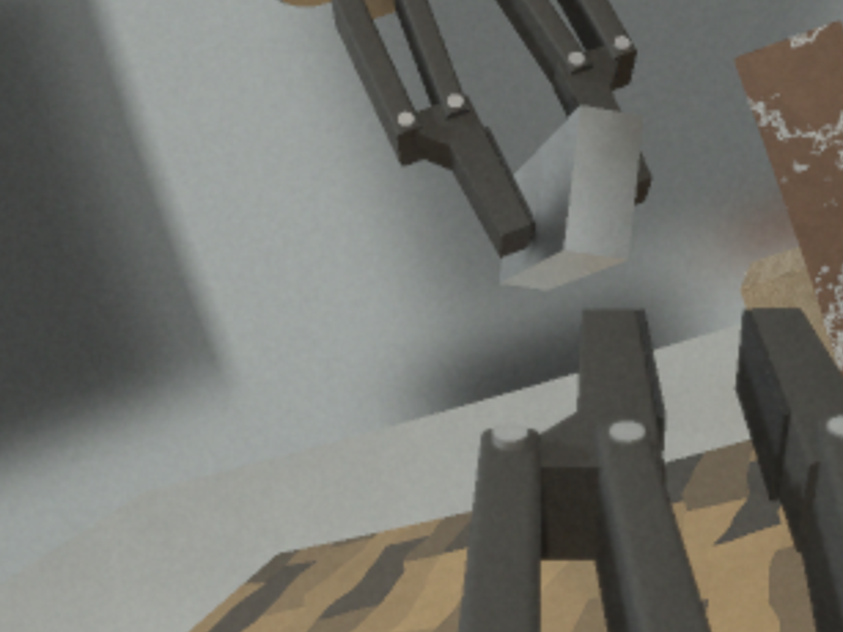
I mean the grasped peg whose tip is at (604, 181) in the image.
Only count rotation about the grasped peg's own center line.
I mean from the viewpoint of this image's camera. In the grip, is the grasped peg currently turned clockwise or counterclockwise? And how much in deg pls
clockwise, 29°
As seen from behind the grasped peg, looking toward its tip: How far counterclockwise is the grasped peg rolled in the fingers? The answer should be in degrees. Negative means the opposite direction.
29
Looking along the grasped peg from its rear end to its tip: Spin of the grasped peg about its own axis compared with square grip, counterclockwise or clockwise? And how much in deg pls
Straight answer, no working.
counterclockwise, 29°
